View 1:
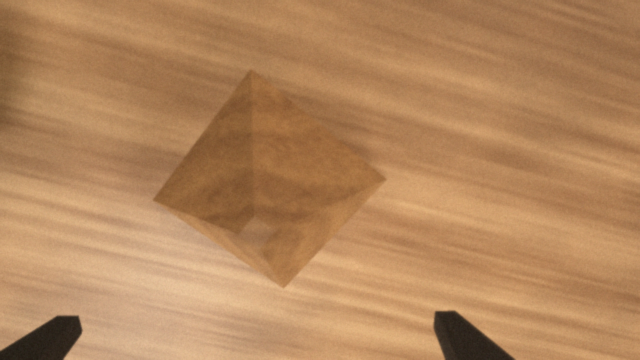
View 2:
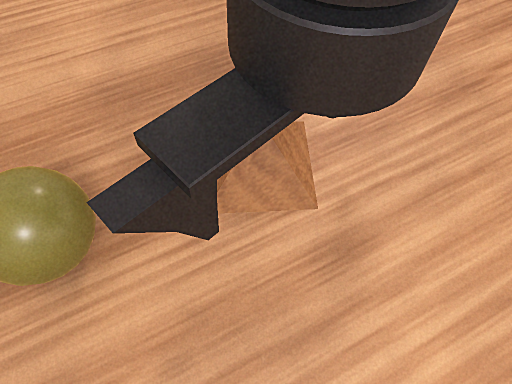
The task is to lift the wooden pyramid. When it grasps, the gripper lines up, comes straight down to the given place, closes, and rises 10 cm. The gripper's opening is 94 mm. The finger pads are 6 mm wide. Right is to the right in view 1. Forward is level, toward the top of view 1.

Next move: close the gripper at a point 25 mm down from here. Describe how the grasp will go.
It slips out of the fingers as they lift.
